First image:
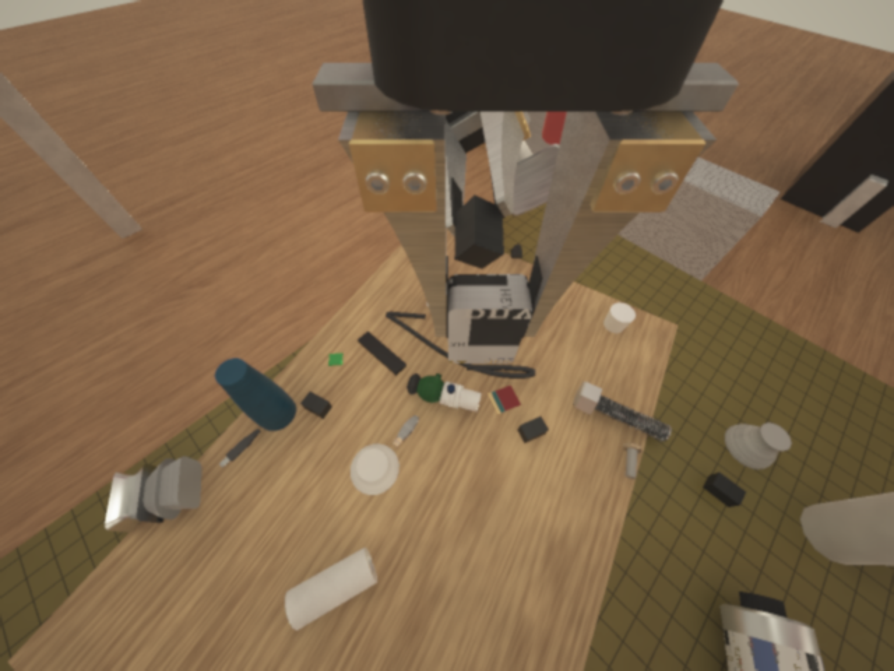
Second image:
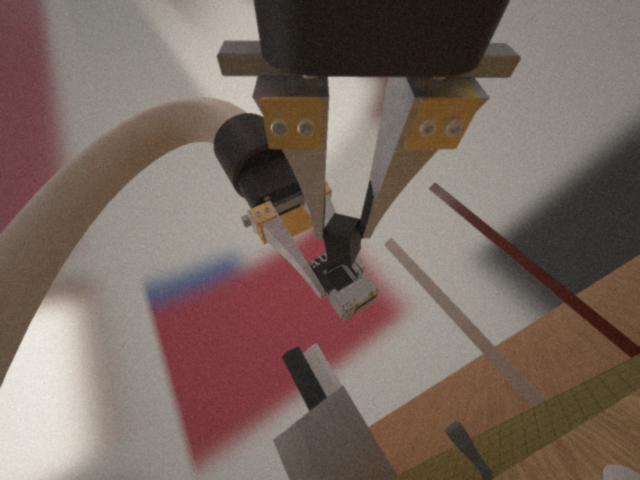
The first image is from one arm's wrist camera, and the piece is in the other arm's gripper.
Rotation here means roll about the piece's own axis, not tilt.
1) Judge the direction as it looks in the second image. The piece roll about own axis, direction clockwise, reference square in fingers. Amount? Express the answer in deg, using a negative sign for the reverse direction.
28

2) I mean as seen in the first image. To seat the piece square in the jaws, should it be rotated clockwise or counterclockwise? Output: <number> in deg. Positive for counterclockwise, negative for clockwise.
-28

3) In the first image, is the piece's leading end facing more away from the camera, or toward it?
Toward

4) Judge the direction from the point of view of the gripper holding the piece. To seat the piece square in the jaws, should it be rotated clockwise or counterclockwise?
Counterclockwise

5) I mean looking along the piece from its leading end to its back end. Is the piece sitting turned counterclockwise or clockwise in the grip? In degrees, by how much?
Counterclockwise, 28°
